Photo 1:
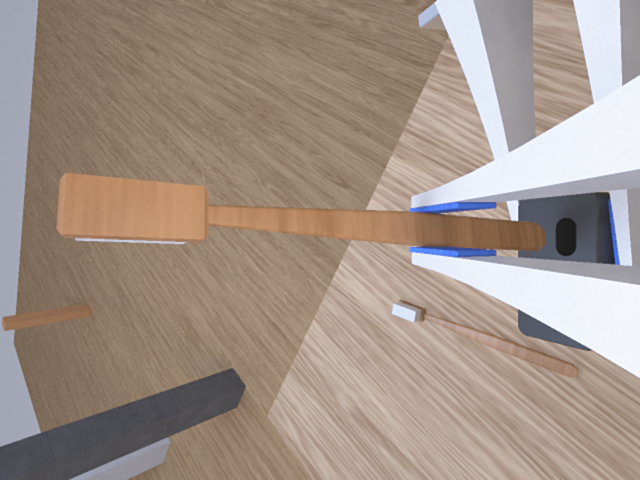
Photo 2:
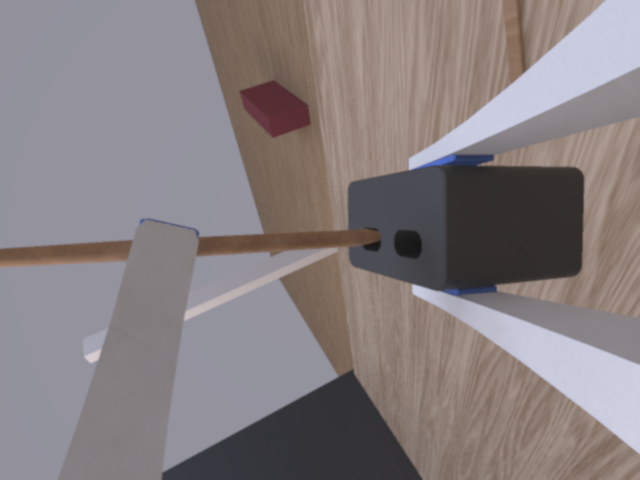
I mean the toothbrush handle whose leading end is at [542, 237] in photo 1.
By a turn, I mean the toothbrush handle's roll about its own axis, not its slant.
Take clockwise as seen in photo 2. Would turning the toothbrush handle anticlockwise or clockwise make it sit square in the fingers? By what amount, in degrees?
10° clockwise
